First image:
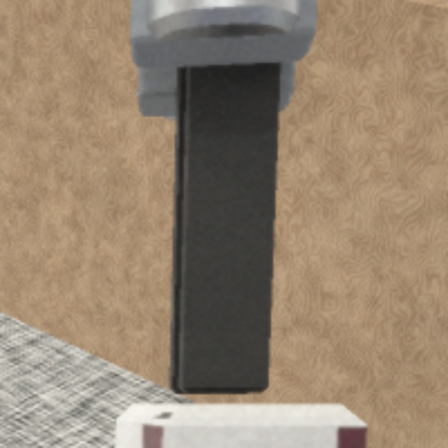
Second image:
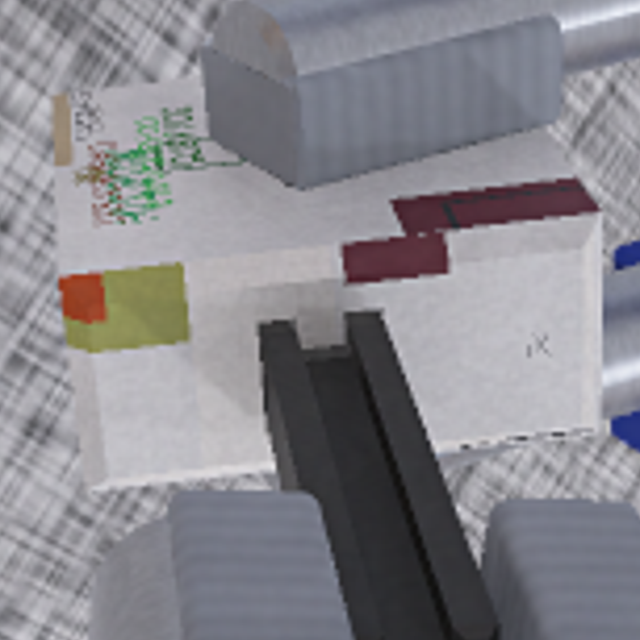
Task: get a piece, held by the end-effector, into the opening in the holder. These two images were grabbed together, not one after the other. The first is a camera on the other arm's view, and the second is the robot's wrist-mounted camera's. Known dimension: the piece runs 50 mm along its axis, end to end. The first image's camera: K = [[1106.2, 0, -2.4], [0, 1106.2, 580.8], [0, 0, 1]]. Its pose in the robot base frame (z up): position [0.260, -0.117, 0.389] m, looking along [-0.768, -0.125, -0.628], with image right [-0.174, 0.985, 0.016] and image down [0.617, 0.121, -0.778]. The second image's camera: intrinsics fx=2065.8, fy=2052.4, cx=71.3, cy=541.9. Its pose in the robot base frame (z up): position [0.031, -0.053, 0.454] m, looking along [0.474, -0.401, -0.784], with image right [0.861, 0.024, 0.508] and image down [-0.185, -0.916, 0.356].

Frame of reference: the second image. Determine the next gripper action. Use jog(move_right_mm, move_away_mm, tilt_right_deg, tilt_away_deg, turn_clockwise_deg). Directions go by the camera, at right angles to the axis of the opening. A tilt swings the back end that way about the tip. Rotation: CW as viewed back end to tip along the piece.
jog(0.0, 0.0, 0, 0, 0)

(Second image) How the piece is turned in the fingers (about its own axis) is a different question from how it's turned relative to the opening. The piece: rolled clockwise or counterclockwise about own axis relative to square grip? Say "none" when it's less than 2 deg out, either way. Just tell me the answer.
Counterclockwise
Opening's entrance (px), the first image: [216, 404]
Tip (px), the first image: [216, 393]
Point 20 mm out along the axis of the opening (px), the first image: [221, 237]
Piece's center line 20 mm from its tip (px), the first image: [222, 226]
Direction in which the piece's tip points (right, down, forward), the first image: [0.00, 0.99, 0.16]
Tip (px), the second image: [325, 378]
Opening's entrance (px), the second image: [323, 372]
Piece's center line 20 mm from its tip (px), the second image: [357, 487]
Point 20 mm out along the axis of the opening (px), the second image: [355, 479]
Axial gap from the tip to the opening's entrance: 1 mm
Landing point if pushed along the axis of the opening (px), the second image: [323, 372]
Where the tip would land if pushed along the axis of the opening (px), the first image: [216, 404]
